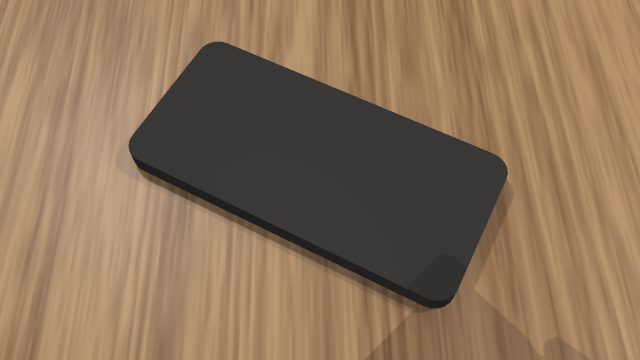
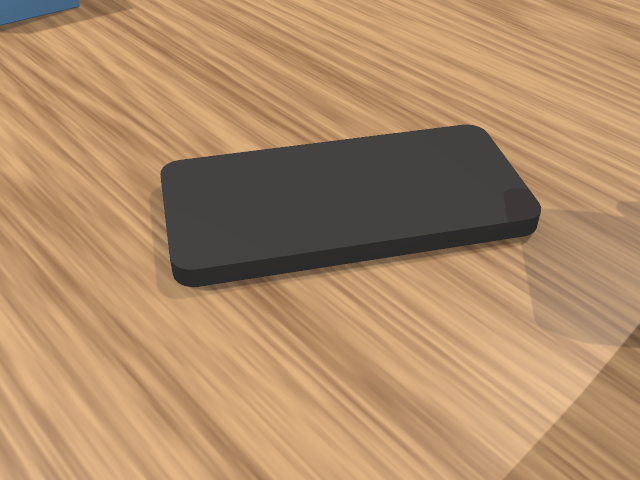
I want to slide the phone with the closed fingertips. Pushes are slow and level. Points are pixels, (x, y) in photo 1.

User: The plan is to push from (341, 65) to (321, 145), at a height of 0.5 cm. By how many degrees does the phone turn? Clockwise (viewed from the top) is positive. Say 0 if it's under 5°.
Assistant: 0
